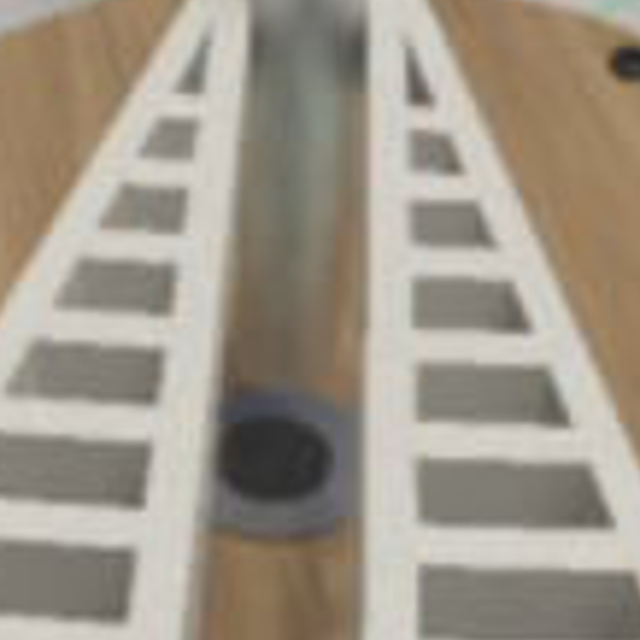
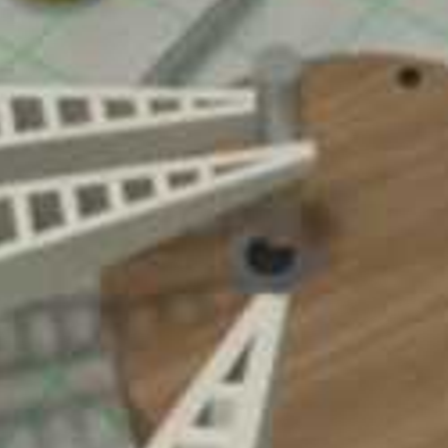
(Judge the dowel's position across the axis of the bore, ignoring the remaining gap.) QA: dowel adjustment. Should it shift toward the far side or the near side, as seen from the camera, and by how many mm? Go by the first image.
Near side, 3 mm
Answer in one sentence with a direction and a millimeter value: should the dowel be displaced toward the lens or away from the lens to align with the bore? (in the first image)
It should be displaced 3 mm toward the lens.
